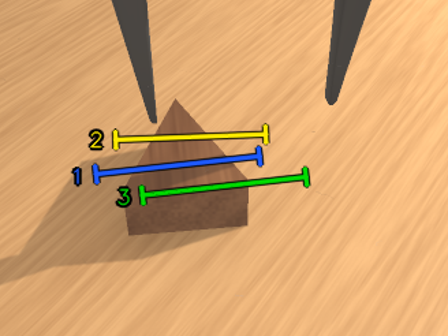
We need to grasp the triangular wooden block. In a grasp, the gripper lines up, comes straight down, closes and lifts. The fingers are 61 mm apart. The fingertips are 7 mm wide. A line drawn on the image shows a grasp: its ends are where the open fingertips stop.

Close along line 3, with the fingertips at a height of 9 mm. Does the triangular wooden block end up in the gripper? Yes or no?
No
